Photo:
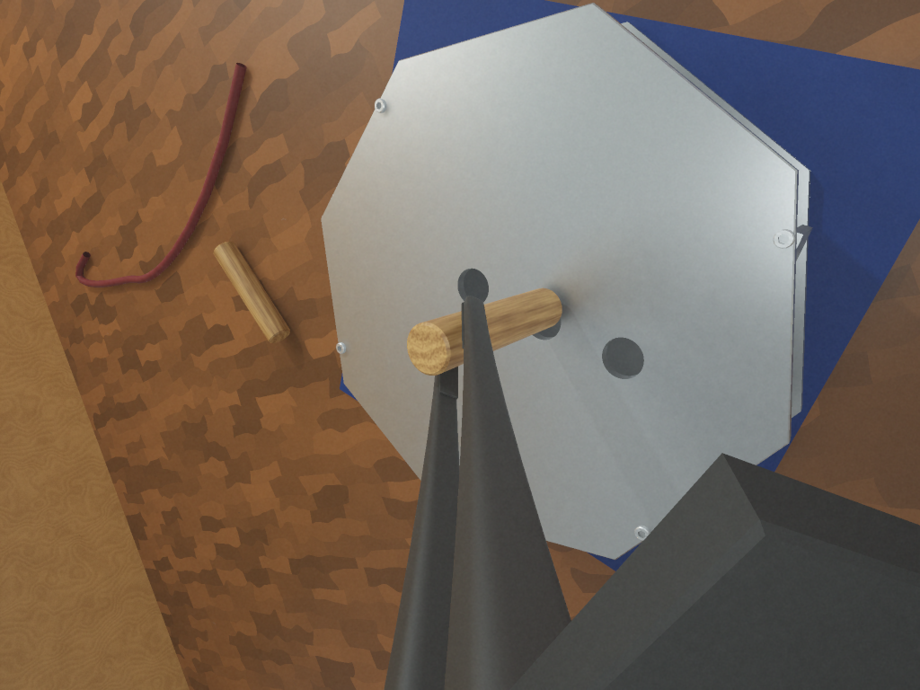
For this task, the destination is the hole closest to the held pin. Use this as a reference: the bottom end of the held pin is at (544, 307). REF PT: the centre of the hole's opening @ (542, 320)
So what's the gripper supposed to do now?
Move the held pin 4 mm toward the bottom of the picture and 4 mm to the far side. Then push it straight in.
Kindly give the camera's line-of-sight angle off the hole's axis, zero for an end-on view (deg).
30°
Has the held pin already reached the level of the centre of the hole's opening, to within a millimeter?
No
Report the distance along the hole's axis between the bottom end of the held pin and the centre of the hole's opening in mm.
3 mm
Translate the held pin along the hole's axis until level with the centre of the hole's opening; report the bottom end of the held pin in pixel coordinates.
(548, 306)
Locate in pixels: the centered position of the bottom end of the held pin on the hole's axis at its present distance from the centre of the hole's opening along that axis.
(538, 322)
